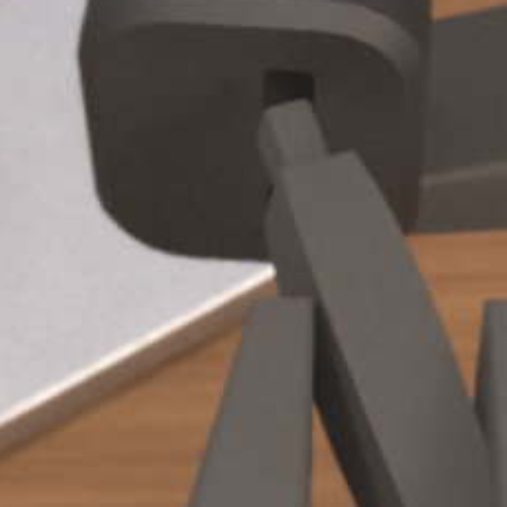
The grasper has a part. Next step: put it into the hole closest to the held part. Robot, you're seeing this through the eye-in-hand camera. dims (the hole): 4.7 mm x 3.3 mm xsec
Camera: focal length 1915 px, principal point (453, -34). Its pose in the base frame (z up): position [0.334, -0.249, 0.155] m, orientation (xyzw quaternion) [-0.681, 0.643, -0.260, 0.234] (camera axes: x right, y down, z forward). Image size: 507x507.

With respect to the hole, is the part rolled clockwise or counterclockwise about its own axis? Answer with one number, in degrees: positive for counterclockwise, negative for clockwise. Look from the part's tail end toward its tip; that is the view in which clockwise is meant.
-8

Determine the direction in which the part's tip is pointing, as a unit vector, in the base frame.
[0.90, 0.41, 0.17]

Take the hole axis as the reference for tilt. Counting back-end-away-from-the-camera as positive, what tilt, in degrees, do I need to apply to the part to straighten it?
-11 degrees
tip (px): (282, 119)
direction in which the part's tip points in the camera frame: [-0.37, -0.81, 0.45]

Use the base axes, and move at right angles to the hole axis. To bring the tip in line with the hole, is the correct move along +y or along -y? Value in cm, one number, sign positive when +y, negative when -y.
-0.01
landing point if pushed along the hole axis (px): (287, 77)
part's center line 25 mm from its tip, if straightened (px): (238, 479)

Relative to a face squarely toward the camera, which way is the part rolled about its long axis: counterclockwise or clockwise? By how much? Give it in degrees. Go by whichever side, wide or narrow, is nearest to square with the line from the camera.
clockwise, 18°

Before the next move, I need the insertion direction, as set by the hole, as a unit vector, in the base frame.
[1.00, 0.00, -0.05]
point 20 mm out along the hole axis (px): (256, 360)
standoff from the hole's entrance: 0.35 cm
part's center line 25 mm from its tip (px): (425, 490)

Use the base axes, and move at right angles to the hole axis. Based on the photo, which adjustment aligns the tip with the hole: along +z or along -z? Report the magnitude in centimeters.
-z, 0.16 cm

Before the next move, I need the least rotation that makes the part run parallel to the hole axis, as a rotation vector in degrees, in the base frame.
[-1, 12, -24]

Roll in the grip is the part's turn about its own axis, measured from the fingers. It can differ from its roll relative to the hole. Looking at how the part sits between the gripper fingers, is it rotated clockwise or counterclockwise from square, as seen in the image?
Clockwise

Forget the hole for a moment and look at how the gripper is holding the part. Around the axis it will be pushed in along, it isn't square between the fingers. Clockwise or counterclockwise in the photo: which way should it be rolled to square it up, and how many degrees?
counterclockwise, 10 degrees

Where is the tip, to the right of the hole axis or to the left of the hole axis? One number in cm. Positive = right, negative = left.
-0.02
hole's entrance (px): (288, 93)

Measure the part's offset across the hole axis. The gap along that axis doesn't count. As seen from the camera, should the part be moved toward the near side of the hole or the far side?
far

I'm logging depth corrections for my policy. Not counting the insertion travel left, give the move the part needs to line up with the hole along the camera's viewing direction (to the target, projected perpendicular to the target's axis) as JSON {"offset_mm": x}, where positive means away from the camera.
{"offset_mm": 1.6}

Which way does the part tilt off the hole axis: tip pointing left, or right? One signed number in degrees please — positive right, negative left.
-25

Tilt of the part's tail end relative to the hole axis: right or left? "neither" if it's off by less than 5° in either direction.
right
